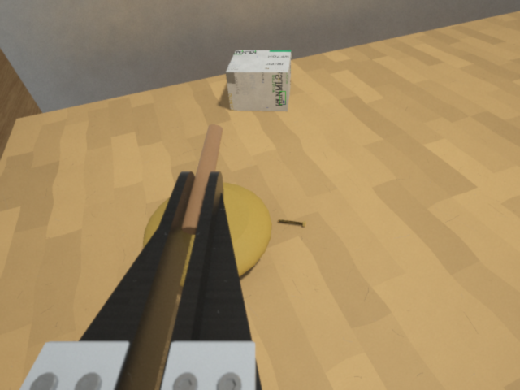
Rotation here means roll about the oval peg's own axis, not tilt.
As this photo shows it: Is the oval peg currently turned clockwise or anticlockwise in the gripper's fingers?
Clockwise

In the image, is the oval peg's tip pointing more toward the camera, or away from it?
Away
